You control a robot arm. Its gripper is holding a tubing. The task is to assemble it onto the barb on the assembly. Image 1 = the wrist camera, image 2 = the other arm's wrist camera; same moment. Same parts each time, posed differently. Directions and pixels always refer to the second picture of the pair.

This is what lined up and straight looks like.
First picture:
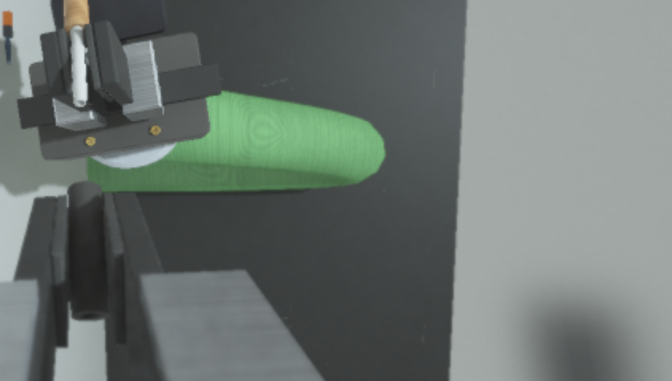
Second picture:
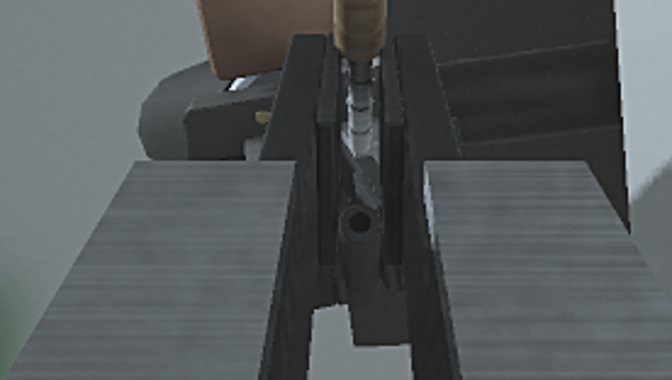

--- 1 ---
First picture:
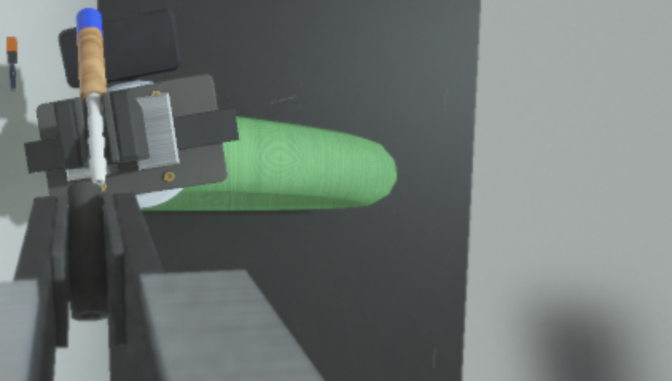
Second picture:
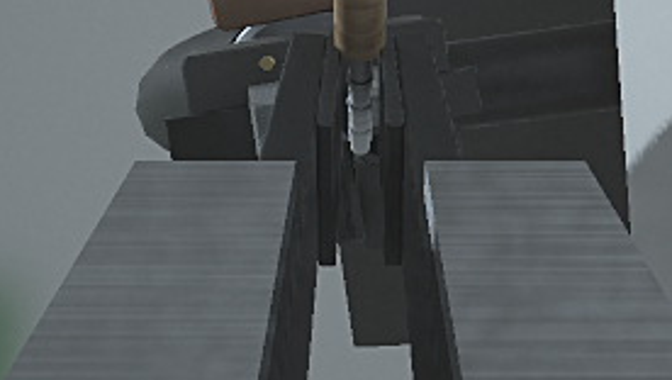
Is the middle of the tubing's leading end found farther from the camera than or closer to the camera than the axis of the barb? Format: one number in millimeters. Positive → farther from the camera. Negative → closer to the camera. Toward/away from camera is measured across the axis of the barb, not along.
2.3
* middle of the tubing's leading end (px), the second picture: (379, 144)
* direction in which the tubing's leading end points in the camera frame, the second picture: [0.00, -0.67, -0.74]

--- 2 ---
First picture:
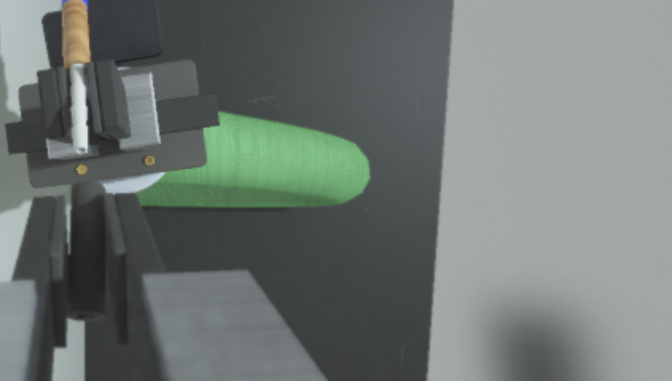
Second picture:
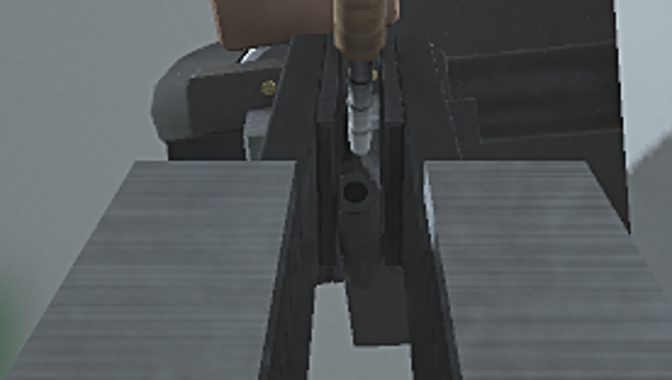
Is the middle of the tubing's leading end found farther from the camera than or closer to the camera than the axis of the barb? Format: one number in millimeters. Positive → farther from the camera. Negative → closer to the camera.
-3.7
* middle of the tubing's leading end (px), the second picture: (355, 192)
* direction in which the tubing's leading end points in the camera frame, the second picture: [-0.06, -0.67, -0.74]
